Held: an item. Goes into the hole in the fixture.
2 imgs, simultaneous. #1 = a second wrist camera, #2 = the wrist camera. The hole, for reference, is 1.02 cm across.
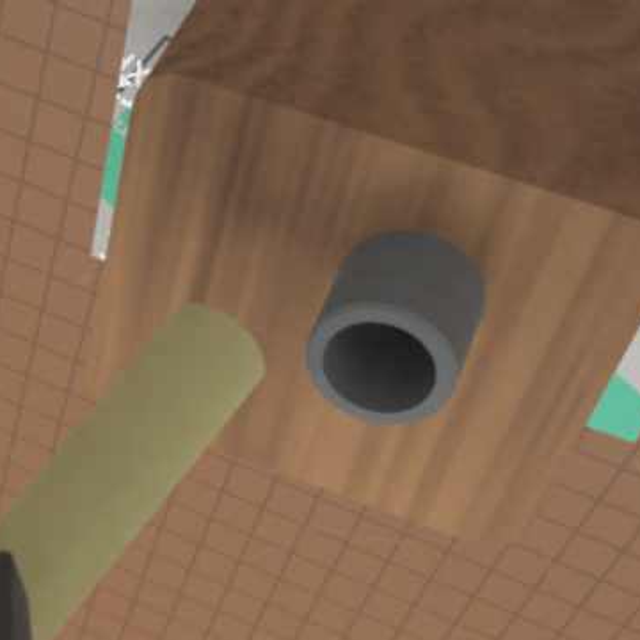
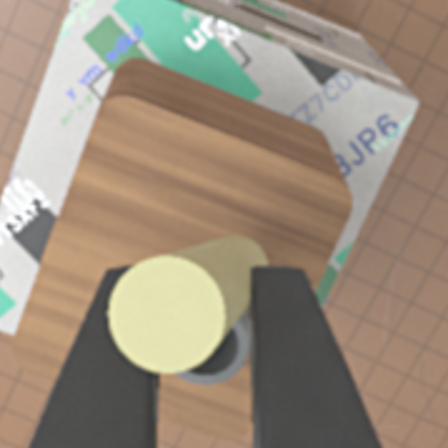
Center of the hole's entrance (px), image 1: [378, 368]
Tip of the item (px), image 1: [217, 345]
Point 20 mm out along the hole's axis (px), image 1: [314, 523]
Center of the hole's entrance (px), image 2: [205, 345]
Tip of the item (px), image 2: [234, 269]
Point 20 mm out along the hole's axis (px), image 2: [205, 404]
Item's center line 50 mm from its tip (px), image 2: [194, 296]
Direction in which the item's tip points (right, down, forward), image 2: [0.11, -0.07, 0.99]
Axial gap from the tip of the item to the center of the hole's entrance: 3 mm
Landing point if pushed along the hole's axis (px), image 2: [234, 262]
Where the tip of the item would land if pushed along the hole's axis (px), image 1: [227, 326]
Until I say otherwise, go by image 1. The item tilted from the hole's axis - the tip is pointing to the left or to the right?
Right
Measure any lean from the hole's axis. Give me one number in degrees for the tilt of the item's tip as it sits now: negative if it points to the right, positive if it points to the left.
-11.7°
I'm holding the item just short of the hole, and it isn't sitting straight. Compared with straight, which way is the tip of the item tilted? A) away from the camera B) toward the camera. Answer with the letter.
B
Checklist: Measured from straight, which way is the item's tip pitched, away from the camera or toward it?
The tip is pitched 13.3° toward the camera.
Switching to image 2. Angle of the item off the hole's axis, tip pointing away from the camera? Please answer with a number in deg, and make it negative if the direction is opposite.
16.7
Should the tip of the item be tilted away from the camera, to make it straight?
No
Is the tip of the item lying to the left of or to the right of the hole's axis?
Right
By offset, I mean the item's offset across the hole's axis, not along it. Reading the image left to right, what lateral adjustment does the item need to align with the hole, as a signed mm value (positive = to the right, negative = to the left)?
-5 mm
